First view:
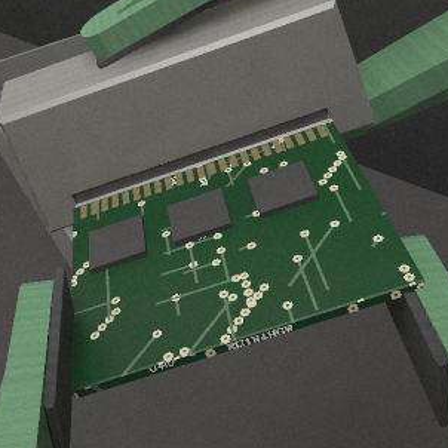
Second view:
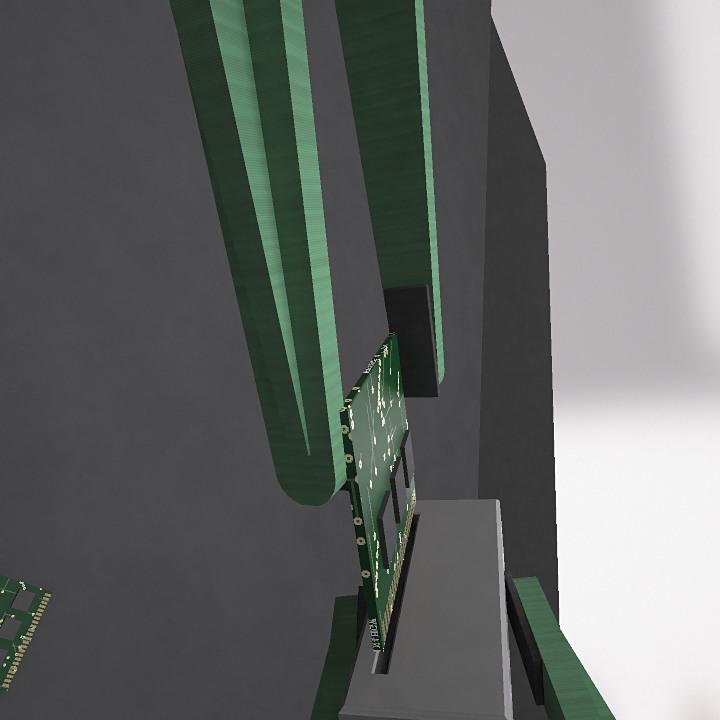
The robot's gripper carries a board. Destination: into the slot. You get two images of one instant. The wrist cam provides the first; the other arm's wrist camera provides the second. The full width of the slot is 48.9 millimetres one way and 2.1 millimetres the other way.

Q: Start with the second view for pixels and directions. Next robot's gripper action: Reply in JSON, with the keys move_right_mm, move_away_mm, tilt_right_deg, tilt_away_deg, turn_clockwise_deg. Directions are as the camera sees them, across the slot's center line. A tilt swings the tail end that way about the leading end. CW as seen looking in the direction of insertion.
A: {"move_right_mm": -0.1, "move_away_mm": 0.0, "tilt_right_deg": 0, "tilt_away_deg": 0, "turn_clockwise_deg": 0}
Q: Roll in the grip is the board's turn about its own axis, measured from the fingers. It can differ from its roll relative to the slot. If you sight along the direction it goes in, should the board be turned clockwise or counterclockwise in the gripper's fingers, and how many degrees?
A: Clockwise, 12 degrees
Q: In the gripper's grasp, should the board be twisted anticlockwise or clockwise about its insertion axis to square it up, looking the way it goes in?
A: Clockwise
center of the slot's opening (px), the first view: (199, 158)
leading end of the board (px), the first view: (201, 168)
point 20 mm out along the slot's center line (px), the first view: (216, 225)
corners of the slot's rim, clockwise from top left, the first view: (72, 196), (327, 109), (330, 119), (76, 205)
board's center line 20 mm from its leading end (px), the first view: (219, 239)
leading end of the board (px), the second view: (399, 561)
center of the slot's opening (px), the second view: (400, 576)
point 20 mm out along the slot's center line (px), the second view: (389, 486)
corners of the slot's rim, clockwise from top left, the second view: (410, 513), (418, 513), (386, 672), (373, 671)
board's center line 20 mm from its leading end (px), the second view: (387, 470)
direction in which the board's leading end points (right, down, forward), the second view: [0.13, 0.96, 0.25]
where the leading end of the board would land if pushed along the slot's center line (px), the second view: (401, 576)
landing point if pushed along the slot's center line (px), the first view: (199, 158)
